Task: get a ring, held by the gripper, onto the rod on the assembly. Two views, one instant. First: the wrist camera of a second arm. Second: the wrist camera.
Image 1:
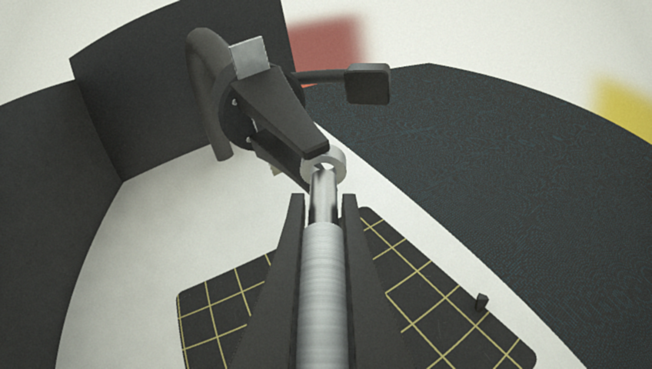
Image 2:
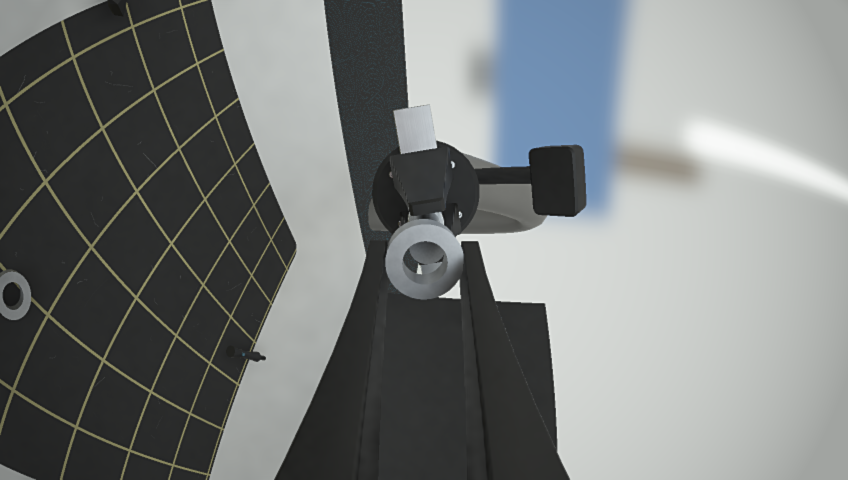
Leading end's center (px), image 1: x=323, y=172
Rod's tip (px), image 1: x=323, y=179
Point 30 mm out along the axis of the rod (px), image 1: x=324, y=142
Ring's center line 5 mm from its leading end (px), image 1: x=323, y=165
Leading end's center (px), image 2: x=423, y=254
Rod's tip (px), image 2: x=427, y=246
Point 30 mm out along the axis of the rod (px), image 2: x=430, y=285
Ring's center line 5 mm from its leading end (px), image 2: x=424, y=259
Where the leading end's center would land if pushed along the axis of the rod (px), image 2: x=422, y=248
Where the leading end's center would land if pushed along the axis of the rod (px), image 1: x=323, y=181

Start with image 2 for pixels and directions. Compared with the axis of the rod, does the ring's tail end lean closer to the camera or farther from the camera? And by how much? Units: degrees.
Closer, 2.3°

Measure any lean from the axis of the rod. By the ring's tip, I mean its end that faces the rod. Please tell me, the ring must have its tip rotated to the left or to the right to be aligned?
To the right.

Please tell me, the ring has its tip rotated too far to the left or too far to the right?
Too far to the left.
